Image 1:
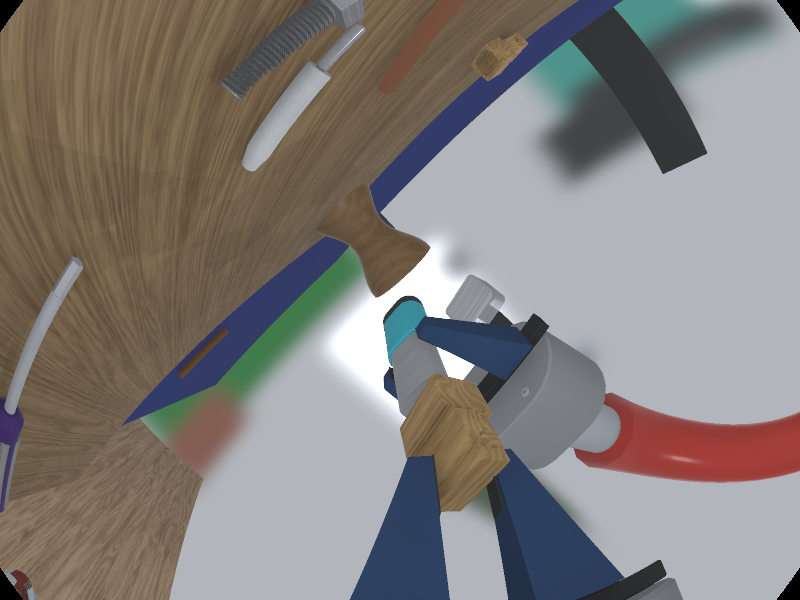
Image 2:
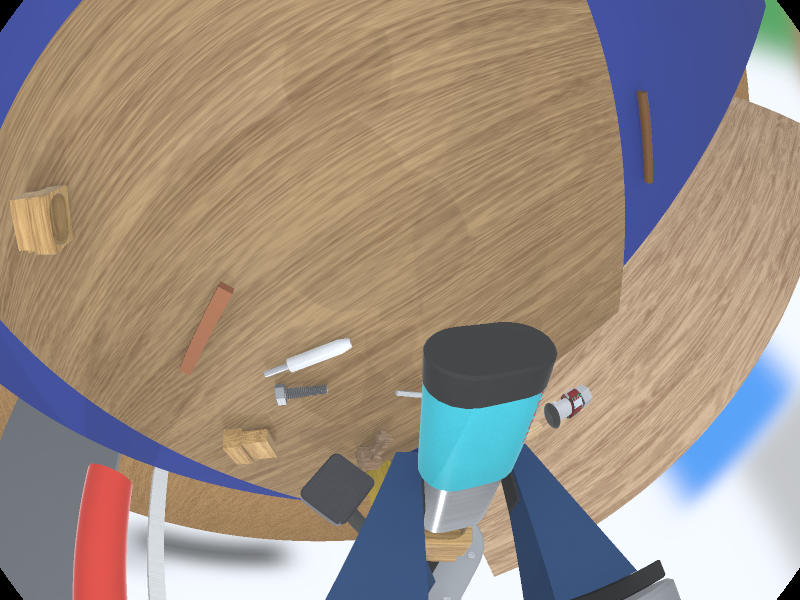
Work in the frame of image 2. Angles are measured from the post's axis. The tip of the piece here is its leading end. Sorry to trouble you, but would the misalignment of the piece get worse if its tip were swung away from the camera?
Yes

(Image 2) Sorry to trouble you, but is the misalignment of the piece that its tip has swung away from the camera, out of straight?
Yes

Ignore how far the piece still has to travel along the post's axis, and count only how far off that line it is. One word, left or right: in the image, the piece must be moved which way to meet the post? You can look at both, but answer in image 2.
right

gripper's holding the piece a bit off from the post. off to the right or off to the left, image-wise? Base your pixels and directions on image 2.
to the left

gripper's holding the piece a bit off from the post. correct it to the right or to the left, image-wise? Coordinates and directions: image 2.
to the right

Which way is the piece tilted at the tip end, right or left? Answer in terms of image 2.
Right
